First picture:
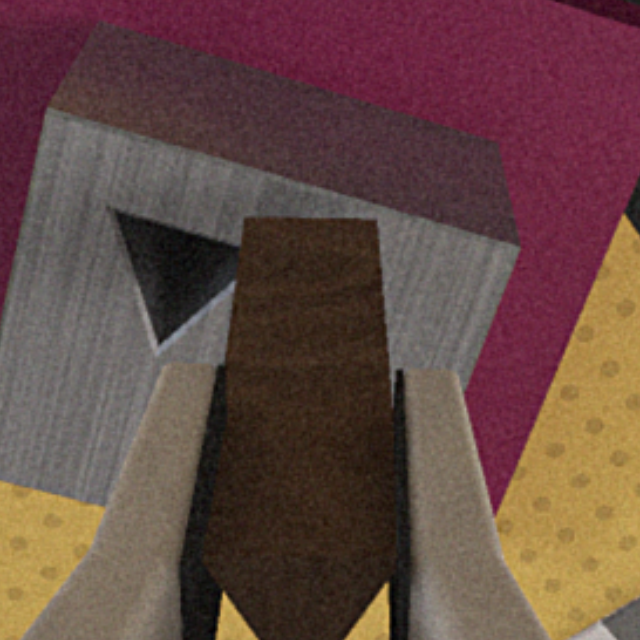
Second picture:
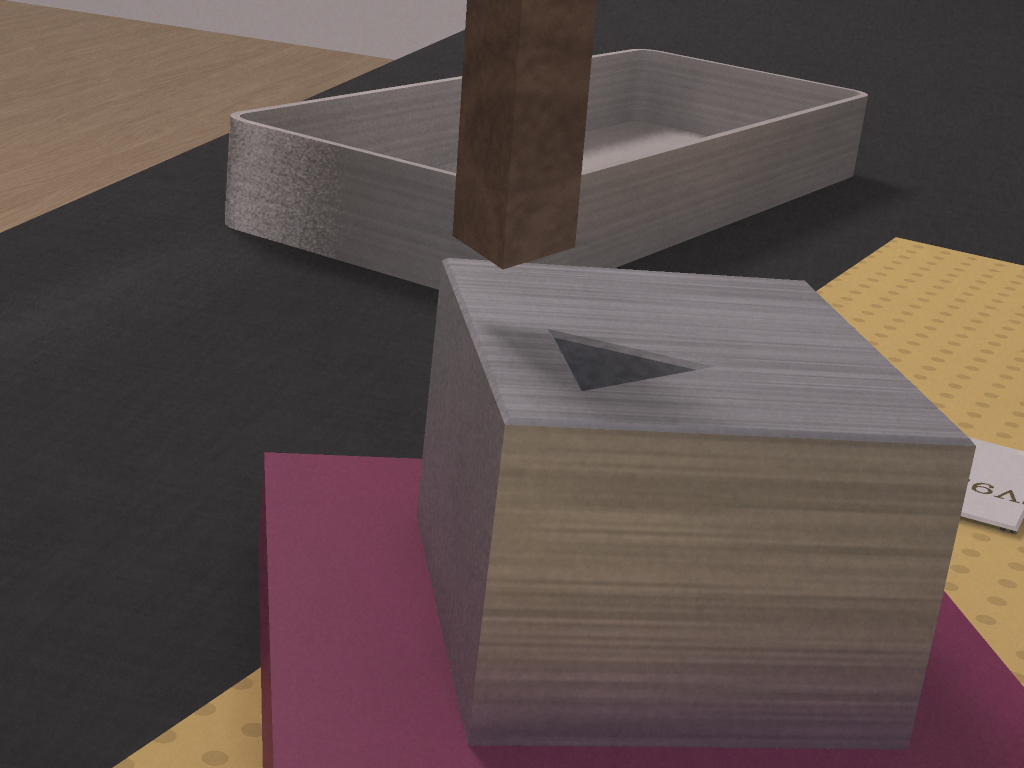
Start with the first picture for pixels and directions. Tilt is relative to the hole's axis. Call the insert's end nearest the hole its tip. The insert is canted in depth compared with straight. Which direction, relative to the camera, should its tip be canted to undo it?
Toward the camera

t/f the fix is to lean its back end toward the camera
false

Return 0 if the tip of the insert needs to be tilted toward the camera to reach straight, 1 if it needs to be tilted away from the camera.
0

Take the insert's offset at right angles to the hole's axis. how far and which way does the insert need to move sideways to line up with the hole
15.6 mm left

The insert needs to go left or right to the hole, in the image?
Left

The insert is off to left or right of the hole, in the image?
Right

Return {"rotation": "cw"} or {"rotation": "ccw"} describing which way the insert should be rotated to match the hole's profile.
{"rotation": "cw"}

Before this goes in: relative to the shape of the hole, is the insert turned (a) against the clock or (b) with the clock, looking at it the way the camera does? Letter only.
a

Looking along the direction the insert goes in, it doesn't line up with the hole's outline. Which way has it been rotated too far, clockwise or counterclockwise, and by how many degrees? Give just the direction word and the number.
counterclockwise 16

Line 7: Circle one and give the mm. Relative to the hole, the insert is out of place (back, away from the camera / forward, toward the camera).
Forward, toward the camera, 10.1 mm
